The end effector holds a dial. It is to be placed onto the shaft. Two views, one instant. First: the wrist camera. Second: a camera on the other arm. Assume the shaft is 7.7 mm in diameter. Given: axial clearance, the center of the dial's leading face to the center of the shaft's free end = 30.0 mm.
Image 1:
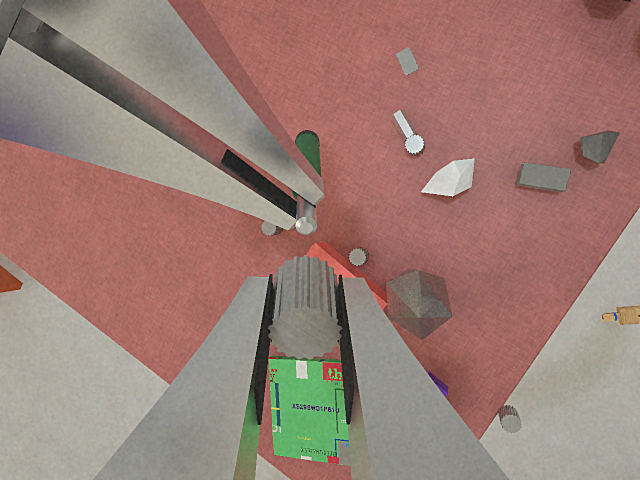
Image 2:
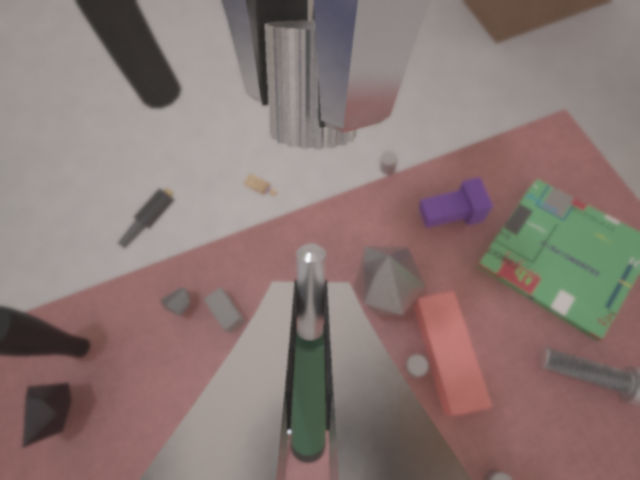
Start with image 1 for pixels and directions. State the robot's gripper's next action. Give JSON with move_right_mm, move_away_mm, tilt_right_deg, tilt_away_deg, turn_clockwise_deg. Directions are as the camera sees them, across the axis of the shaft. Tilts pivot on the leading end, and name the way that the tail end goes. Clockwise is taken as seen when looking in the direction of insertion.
{"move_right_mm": 0.0, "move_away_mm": 0.0, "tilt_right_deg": 0, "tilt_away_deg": 0, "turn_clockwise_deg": 0}
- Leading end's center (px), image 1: (305,281)
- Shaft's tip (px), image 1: (306,228)
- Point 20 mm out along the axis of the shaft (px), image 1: (305,261)
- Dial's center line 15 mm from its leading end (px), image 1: (305,316)
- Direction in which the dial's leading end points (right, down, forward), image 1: [-0.02, -0.54, 0.84]
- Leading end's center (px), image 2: (313,134)
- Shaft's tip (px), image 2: (311,248)
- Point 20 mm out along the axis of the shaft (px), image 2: (312,176)
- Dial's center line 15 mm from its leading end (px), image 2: (314,59)
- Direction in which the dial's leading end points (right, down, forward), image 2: [-0.02, 0.84, 0.54]
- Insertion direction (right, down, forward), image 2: [-0.03, 0.84, 0.54]
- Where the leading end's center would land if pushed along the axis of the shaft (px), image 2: (311,248)
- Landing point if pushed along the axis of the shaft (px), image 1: (306,228)
